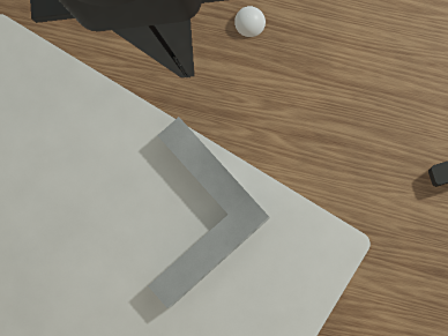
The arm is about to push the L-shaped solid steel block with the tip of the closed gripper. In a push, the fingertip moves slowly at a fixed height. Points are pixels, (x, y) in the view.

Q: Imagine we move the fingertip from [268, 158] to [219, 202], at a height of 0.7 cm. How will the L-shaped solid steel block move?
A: It slides along with almost no turn.
